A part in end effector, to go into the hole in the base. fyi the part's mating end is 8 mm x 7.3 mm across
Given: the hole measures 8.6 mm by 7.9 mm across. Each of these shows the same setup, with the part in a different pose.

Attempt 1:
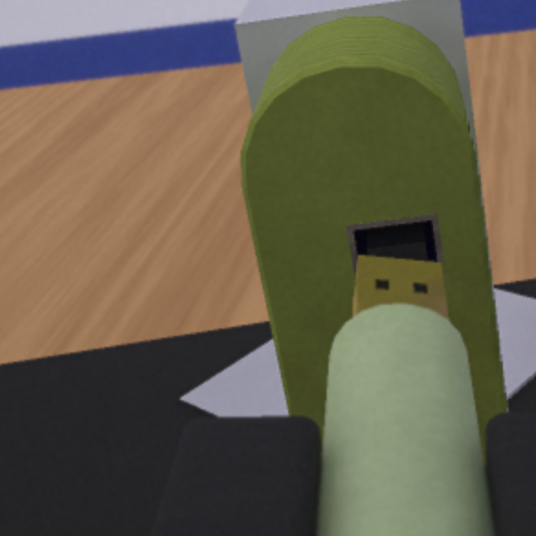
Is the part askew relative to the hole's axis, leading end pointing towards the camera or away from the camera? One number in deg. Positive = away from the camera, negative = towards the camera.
-1.5

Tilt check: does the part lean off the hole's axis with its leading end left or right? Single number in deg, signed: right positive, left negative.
-0.7

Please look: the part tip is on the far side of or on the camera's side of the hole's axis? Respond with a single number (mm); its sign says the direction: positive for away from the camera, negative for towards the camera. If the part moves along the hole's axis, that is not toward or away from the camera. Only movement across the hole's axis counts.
-2.1

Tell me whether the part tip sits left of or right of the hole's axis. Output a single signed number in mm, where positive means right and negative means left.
-0.2

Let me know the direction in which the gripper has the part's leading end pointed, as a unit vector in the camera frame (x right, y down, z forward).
[0.00, -0.39, 0.92]

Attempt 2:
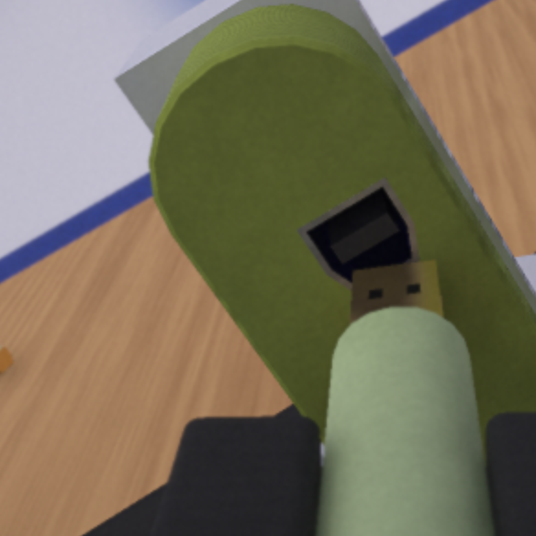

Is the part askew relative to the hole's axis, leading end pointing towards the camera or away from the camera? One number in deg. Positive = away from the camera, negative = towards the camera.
-2.2

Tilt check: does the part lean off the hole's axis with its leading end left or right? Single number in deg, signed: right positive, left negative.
6.0

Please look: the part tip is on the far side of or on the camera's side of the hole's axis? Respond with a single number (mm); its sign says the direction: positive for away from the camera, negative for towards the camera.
6.3

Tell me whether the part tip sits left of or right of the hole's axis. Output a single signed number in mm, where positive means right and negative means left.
2.0

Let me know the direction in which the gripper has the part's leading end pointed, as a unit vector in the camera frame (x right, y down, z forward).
[0.02, -0.36, 0.93]

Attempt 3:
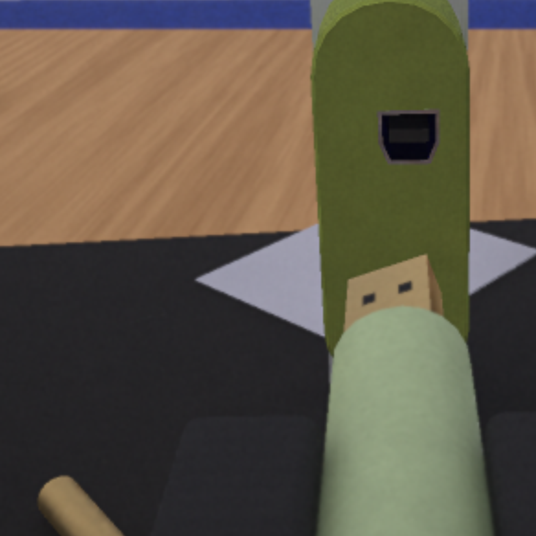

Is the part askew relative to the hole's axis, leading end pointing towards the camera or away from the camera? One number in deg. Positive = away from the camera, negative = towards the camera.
0.0

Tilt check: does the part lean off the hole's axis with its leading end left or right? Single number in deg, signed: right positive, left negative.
0.0

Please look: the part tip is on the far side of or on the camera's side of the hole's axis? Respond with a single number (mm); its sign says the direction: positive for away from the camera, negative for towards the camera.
-6.9

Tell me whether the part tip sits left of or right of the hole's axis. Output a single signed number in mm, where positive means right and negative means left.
-1.9

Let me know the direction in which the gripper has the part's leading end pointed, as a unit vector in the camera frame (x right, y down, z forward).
[0.02, -0.36, 0.93]

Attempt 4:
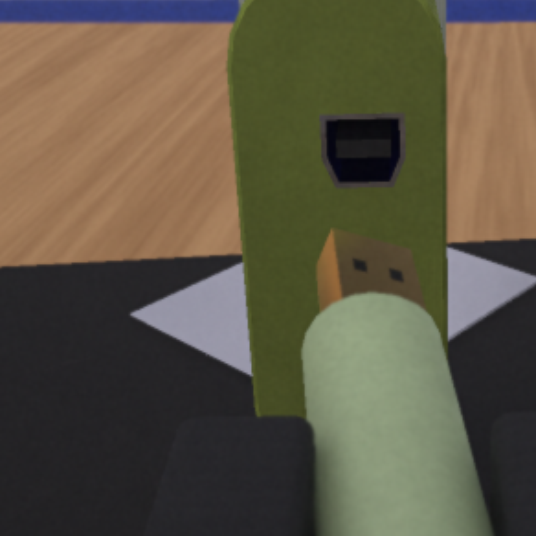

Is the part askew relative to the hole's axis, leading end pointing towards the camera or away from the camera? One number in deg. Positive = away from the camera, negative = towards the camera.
-6.8

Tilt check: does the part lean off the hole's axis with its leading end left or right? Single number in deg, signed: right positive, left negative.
-7.3

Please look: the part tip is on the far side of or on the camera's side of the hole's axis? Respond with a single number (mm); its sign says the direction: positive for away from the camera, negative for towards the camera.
3.0

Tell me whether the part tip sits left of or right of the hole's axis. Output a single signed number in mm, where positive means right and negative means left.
0.2

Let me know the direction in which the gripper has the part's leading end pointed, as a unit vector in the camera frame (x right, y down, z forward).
[-0.10, -0.48, 0.87]

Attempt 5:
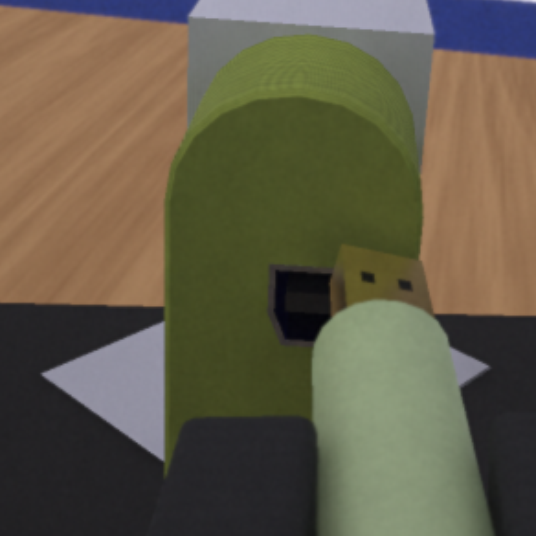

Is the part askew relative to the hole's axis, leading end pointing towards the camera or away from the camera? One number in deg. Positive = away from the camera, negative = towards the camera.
-2.4

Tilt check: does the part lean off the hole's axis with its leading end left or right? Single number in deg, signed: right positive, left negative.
-3.7

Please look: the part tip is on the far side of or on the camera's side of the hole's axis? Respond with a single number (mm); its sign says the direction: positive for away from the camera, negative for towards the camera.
-4.1

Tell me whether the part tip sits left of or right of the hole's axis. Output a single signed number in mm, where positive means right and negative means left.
5.3

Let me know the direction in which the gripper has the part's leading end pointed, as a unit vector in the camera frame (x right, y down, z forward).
[-0.06, -0.42, 0.91]

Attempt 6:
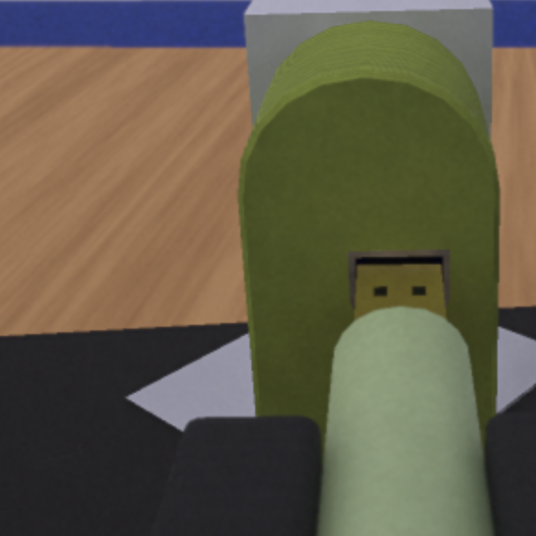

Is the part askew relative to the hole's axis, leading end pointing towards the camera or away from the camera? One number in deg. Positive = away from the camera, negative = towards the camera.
0.0

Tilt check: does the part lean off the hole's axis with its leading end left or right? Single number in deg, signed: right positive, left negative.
0.0

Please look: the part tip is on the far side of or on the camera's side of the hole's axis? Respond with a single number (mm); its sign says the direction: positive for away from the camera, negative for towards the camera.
0.0

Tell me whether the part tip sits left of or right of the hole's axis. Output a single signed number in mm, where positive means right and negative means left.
0.0

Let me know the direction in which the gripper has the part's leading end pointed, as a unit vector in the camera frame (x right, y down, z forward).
[0.02, -0.36, 0.93]

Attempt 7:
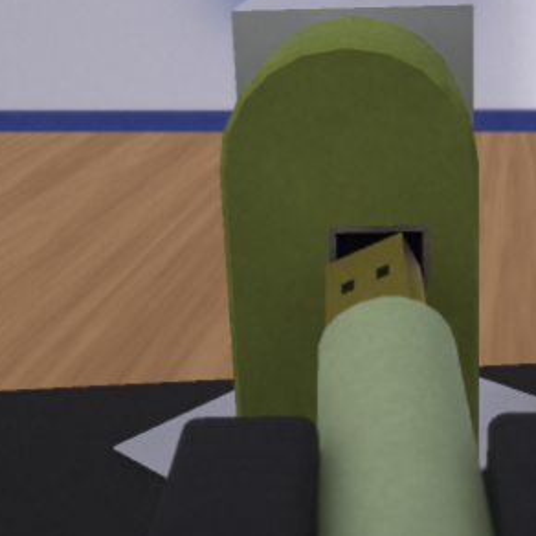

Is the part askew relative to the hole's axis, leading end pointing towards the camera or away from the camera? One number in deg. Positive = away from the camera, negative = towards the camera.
-10.9

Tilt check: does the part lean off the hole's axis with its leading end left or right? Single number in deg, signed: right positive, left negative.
-3.8

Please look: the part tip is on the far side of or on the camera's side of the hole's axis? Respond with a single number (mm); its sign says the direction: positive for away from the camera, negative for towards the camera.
0.0

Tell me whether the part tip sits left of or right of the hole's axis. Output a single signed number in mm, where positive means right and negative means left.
-0.1

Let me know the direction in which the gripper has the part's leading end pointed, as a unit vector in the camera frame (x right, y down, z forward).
[-0.04, -0.44, 0.90]

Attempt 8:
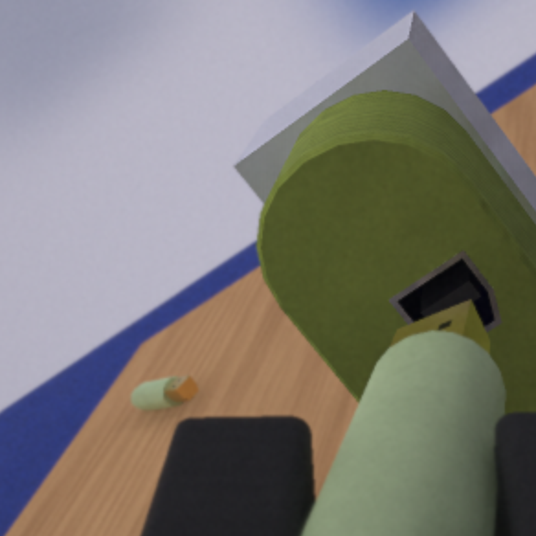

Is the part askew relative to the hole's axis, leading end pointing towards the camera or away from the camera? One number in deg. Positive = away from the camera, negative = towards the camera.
7.0

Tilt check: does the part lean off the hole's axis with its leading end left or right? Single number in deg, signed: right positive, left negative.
5.0

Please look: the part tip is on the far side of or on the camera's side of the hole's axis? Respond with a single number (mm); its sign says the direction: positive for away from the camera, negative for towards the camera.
0.1

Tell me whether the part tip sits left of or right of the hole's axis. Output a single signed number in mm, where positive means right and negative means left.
-0.2

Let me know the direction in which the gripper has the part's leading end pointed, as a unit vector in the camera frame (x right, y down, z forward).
[0.16, -0.18, 0.97]
